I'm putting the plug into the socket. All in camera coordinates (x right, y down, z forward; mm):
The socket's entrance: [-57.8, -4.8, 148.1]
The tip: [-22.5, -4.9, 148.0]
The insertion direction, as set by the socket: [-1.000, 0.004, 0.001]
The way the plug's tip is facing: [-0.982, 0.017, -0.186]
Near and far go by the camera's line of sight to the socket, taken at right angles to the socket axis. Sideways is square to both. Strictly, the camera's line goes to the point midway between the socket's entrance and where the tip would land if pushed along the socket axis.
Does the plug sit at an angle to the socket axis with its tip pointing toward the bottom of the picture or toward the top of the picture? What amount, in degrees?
0 degrees
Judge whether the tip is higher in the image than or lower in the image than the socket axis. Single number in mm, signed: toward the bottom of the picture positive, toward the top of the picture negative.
+0.1
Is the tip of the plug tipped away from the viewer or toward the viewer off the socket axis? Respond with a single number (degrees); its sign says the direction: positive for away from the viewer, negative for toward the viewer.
-11
